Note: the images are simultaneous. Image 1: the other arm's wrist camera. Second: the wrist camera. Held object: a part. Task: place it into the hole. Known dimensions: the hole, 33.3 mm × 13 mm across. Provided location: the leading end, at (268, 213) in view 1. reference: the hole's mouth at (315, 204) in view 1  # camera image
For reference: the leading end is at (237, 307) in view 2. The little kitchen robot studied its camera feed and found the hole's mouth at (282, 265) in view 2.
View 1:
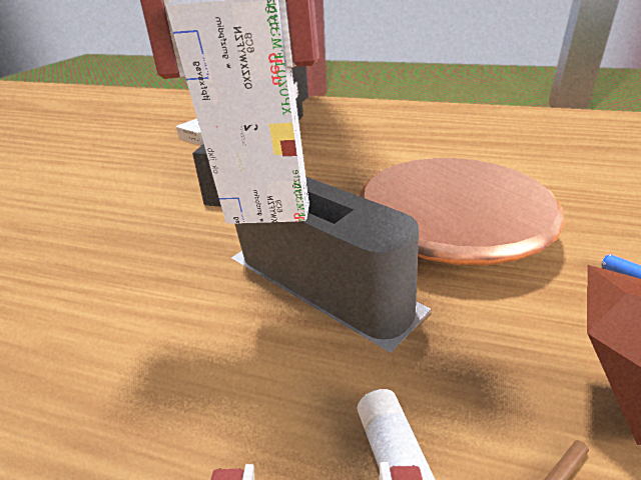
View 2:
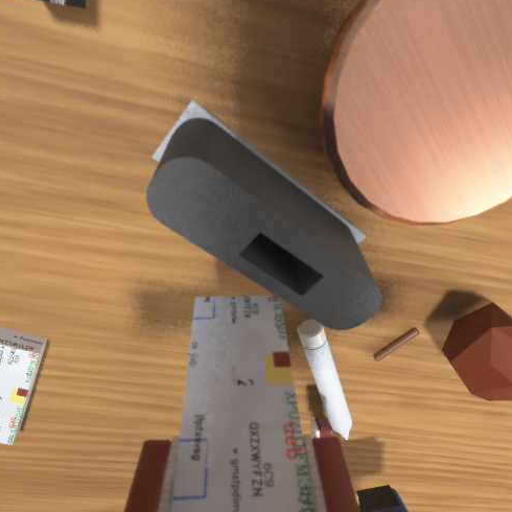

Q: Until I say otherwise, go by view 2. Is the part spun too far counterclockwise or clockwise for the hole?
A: Counterclockwise
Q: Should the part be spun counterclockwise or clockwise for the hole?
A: Clockwise
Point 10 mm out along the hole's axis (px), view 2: (284, 281)
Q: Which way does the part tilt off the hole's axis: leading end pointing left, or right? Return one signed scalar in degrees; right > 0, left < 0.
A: -1
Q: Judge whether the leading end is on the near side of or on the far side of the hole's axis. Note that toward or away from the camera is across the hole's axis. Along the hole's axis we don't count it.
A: Far side
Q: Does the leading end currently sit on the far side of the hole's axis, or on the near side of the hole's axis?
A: Far side
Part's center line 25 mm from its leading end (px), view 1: (257, 158)
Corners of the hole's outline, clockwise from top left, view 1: (279, 200), (299, 187), (354, 209), (334, 224)
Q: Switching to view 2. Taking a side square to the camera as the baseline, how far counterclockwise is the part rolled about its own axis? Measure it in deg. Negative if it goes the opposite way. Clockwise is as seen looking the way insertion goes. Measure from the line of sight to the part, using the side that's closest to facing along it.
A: -1
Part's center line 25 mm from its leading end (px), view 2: (238, 357)
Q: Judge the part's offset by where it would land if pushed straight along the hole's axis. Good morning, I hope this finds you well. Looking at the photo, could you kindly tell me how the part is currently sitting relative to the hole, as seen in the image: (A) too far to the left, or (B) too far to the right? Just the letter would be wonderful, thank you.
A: A
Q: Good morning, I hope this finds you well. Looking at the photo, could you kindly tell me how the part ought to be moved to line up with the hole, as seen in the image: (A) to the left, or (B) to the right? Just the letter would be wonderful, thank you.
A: B
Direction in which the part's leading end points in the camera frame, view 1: [0.08, 0.78, 0.62]
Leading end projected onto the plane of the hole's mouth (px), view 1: (271, 226)
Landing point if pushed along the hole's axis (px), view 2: (237, 297)
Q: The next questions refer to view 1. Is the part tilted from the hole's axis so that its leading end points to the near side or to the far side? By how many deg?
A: 1° to the far side
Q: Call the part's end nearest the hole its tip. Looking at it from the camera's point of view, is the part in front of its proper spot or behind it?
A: front
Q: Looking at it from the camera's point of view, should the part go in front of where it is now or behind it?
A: behind
